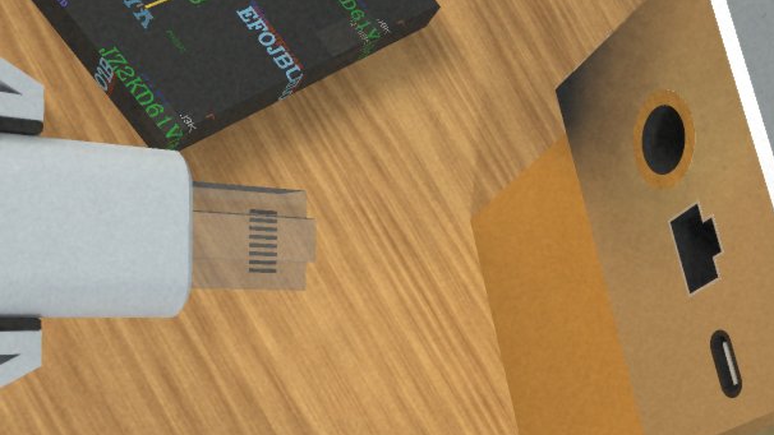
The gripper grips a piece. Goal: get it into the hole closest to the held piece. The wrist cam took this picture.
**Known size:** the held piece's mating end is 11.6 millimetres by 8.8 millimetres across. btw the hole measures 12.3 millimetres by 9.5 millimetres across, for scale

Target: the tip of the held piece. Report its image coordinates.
(293, 241)
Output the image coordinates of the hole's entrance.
(693, 249)
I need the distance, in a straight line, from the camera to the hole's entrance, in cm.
17.5 cm
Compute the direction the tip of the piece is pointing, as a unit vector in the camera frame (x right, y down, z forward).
[0.73, 0.00, 0.69]
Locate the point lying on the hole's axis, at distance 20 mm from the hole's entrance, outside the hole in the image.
(588, 251)
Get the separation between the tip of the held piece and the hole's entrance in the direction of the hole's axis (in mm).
65 mm
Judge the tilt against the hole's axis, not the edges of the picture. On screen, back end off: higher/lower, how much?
Higher, 4°
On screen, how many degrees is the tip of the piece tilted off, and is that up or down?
4°, down
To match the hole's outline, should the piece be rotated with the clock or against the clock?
against
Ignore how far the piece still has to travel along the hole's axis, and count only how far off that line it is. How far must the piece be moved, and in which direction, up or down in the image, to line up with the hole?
2 mm down
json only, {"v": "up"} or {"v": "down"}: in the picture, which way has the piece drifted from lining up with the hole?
{"v": "up"}
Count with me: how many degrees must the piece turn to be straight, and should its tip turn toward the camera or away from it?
7 degrees, toward the camera.
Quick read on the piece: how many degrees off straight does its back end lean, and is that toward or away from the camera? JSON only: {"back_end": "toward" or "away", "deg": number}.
{"back_end": "toward", "deg": 7}
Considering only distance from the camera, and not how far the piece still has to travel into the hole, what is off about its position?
It is too close to the camera
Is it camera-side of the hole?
Yes.
